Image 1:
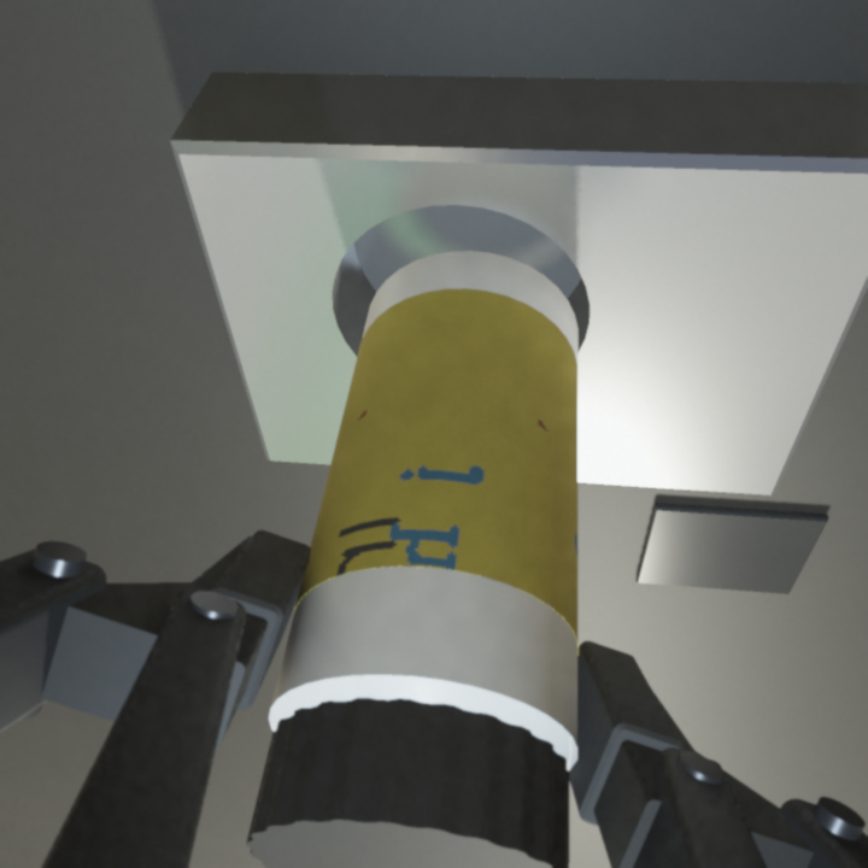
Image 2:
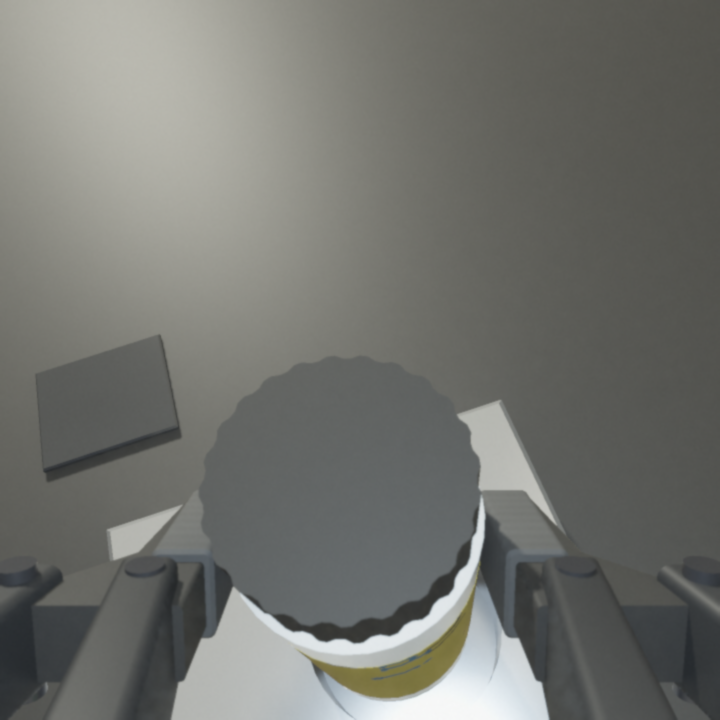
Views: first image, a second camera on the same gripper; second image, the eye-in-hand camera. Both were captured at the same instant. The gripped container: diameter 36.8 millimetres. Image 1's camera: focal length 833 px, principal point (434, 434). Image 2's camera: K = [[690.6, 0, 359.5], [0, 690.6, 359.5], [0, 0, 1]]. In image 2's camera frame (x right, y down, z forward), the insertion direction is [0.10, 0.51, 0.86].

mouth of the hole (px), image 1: (459, 316)
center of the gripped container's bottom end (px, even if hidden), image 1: (472, 329)
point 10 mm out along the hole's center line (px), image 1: (453, 355)
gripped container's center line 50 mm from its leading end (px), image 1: (442, 574)
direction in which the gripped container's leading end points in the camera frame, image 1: [0.11, -0.75, 0.65]
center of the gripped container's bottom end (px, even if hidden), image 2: (389, 614)
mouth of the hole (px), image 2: (402, 623)
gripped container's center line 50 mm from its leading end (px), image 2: (367, 557)
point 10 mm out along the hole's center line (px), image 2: (400, 614)
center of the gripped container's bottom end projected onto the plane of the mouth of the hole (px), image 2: (389, 614)
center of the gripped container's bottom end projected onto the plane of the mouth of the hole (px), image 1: (472, 328)

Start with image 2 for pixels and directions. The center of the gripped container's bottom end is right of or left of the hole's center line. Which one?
left

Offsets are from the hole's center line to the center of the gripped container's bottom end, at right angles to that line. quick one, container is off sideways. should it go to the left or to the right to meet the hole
to the right

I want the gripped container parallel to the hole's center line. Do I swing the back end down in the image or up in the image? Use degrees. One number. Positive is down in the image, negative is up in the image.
0

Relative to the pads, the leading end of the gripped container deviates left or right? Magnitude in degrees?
right, 6°

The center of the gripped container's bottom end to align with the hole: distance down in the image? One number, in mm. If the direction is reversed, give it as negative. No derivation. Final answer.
1.9

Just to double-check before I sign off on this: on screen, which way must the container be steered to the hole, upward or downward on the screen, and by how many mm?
Downward, 1.9 mm

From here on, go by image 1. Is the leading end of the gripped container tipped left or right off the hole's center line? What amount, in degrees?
0°
